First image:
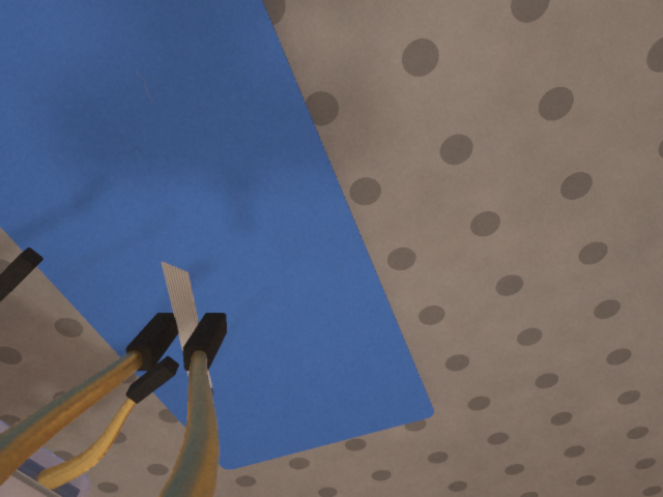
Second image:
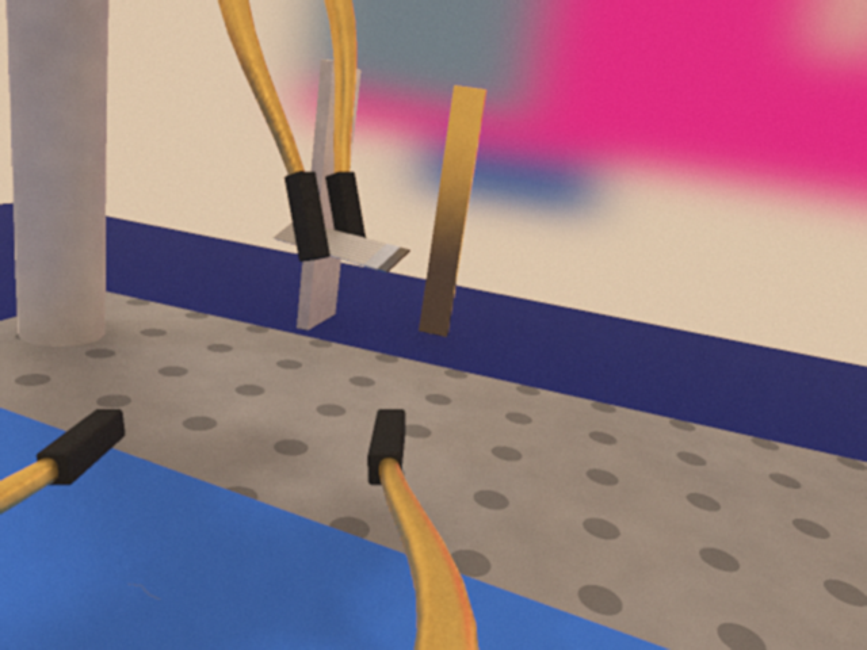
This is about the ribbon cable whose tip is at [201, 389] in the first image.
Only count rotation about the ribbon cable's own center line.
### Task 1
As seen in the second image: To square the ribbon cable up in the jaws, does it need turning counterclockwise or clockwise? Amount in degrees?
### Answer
clockwise, 31 degrees
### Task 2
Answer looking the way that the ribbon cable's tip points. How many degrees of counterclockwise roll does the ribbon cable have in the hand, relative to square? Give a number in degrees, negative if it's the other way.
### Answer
-31
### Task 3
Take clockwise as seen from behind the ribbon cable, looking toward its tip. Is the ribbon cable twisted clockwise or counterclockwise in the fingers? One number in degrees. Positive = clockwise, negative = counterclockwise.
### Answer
31
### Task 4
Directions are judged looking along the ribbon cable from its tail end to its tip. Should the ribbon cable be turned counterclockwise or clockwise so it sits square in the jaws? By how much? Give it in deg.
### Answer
counterclockwise, 31 degrees
